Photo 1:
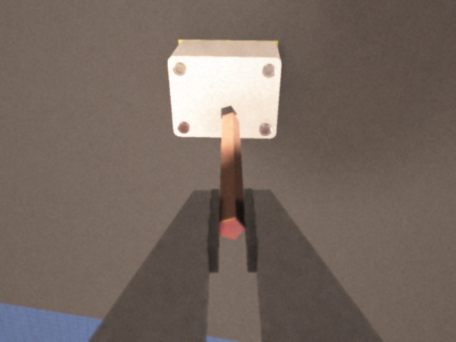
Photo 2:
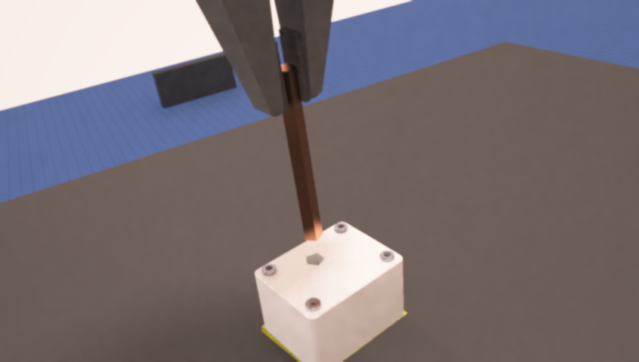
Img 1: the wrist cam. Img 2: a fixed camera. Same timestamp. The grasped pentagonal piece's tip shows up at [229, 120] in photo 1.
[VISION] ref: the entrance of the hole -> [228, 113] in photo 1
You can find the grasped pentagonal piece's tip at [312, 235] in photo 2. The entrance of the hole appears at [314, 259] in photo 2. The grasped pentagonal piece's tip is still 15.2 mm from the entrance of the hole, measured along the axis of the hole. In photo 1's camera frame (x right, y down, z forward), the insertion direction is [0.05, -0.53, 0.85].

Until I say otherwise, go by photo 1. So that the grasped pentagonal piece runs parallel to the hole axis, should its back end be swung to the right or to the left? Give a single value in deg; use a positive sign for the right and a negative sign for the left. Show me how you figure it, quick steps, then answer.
Tip at [229, 120]
50 mm back along its center line: [230, 180]
If it were straight, that would be at [222, 182]
The difference has a component of 7.7 px to the right
At about 2.96 px/mm, that's 7.7 / 2.96 = 2.6 mm
Its back end leans asin(2.6 / 50) = 3° that way, so its tip points to the left
Answer: -3
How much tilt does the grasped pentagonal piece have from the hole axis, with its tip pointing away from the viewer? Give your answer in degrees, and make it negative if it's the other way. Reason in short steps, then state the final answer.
If it were straight, the grasped pentagonal piece would be seen about 24° from end-on
It's seen about 24° from end-on
Its back end leans 24 - 24 = 0°
Answer: 0
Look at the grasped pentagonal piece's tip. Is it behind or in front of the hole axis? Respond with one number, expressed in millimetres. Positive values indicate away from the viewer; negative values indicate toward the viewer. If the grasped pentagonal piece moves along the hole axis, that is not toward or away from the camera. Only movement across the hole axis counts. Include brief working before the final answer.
Photo 1: tip at [229, 120], hole at [228, 113]
Photo 2: tip at [312, 235], hole at [314, 259]
Let g be the gap along the axis, d the offset away from photo 1's camera, and s the offset to the right in photo 1
s ≈ 1.3 mm
In photo 1 it looks 3.1 mm out along the axis: 0.4 g + 0.92 d - 0.01 s = 3.1
In photo 2 it looks 9.7 mm out along the axis: 0.78 g + 0.55 d - 0.3 s = 9.7
Solving: g = 15.2 mm, d = -3.2 mm
Answer: -3.2
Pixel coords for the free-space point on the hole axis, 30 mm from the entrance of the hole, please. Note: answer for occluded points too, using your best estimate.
[224, 141]
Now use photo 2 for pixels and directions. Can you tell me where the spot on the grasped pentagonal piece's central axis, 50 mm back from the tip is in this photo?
[295, 130]
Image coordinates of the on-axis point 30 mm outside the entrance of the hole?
[307, 201]
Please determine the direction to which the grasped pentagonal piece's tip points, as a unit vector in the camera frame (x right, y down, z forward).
[0.13, 0.83, 0.55]
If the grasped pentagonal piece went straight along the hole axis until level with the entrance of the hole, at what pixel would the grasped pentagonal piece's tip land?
[316, 264]
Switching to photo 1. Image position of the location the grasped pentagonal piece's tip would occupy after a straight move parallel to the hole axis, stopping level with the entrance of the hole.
[231, 107]
